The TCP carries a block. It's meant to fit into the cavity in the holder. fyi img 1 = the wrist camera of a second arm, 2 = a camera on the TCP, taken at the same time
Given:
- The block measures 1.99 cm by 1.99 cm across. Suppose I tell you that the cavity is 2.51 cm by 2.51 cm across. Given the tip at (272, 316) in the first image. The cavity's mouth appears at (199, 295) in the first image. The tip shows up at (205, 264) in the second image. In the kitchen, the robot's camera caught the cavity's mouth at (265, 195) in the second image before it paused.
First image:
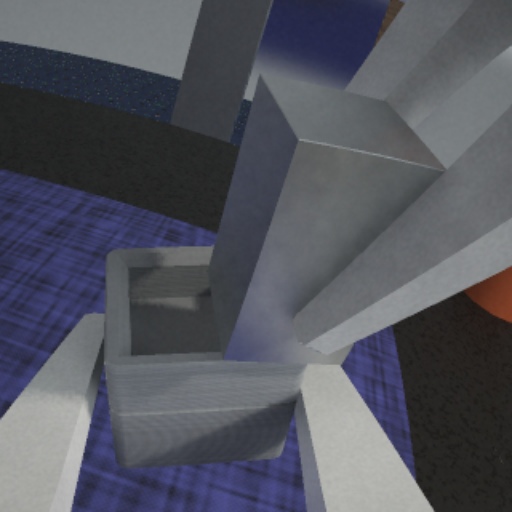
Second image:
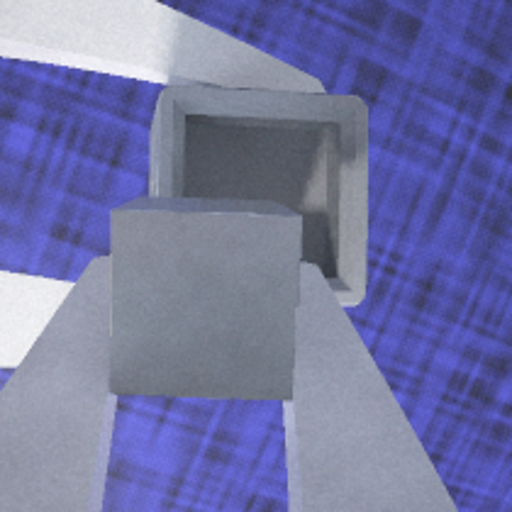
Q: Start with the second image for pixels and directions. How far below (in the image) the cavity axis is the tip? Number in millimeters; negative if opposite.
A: +10.8
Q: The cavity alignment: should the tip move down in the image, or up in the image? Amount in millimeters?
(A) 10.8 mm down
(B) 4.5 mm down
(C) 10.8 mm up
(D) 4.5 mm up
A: C
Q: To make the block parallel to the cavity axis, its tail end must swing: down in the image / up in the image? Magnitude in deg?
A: Up, 7°
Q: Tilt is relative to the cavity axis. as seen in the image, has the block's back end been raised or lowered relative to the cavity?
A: it's been lowered.
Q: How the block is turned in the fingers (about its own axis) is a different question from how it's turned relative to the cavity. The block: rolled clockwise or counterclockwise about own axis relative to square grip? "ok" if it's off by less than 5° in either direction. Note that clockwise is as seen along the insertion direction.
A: ok
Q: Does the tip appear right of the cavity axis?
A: No
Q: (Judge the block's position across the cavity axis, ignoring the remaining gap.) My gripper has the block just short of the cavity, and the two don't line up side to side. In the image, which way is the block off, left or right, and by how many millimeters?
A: Left, 9.7 mm
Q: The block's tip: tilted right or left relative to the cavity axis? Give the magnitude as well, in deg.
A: Right, 7°
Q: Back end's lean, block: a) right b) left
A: b
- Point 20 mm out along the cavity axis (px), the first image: (204, 196)
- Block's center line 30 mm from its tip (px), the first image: (333, 161)
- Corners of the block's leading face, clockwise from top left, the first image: (207, 272), (311, 281), (340, 365), (222, 361)
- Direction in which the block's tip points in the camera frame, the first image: [-0.16, 0.64, 0.75]
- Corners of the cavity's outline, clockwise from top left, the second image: (186, 111), (343, 120), (341, 278), (182, 273)
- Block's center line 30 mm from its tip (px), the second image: (204, 296)
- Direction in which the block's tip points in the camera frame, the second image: [0.06, -0.18, 0.98]
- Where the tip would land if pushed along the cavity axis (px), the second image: (203, 264)
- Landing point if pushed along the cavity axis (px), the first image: (270, 328)
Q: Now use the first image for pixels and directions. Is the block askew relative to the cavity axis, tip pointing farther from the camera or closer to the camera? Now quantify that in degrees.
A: Farther, 4°
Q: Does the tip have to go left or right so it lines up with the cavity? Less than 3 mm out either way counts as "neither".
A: Left
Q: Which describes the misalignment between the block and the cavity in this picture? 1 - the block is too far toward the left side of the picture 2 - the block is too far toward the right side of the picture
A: 2
